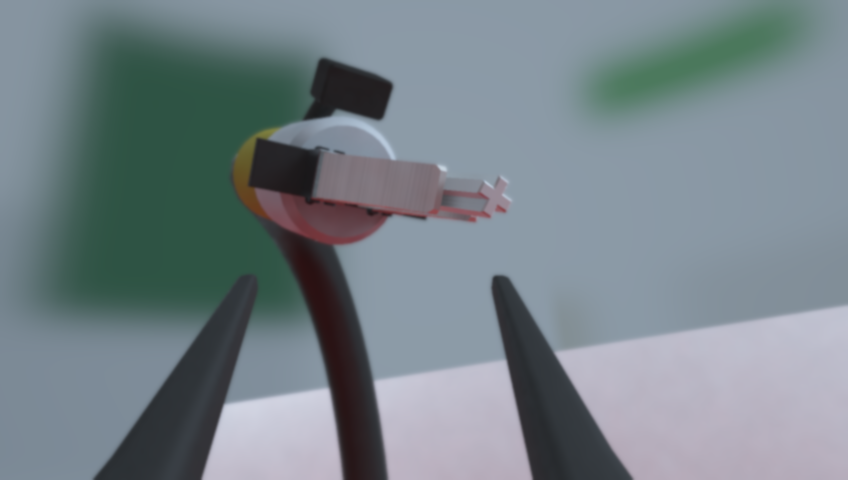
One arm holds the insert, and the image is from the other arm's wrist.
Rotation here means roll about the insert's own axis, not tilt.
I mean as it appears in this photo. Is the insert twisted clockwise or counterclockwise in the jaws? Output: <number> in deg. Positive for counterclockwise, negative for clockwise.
-18.7

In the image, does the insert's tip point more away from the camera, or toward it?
Toward

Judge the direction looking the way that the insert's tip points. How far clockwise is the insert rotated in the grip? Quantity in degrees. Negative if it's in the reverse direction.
-18.7

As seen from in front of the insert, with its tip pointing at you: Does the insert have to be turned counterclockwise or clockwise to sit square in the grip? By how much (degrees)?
Counterclockwise, 18.7 degrees

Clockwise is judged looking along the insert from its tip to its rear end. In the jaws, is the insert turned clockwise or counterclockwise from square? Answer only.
Clockwise
